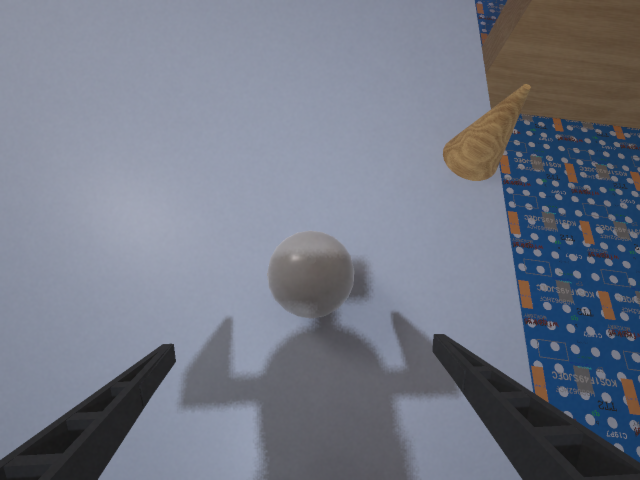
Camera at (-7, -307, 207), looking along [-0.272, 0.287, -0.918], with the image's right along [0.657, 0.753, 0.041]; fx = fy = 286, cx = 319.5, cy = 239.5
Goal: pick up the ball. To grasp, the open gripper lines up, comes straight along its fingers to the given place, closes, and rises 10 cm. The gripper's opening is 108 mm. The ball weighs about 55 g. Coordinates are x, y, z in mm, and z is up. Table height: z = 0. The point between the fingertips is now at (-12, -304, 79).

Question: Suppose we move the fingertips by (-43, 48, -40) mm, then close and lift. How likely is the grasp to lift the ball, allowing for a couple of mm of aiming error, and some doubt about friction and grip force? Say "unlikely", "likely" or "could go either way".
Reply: could go either way

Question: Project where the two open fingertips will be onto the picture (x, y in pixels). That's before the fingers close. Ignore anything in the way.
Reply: (235, 244) and (404, 241)

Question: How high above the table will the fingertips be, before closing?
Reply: 40 mm
